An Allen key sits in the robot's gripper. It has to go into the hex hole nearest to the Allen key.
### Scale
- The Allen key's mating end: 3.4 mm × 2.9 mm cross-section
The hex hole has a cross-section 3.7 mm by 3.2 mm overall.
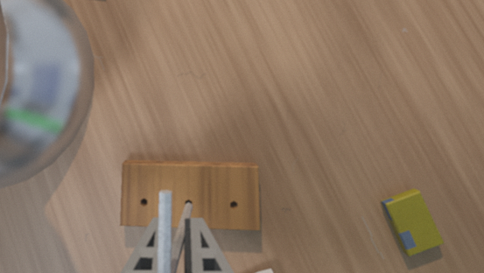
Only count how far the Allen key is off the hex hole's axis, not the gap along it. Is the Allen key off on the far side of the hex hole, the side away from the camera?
No

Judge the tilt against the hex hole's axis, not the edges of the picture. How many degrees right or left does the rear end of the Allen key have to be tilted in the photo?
4° right.

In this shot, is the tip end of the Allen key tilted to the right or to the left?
It's tilted to the right.
